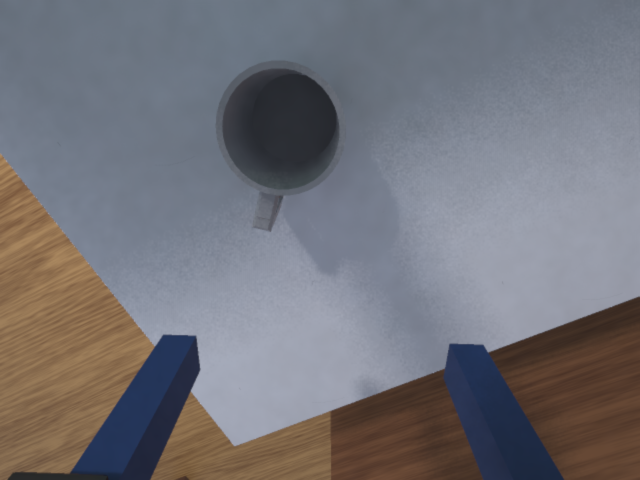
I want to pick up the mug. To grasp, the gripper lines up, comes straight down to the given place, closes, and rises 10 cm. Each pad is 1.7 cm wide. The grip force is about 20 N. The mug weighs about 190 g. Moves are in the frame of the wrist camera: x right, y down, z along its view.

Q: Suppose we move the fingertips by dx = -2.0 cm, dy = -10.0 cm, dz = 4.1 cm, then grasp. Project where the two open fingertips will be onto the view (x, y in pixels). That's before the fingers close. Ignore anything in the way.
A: (184, 136) and (380, 141)

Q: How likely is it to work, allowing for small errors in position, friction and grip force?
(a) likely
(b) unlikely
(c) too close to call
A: b
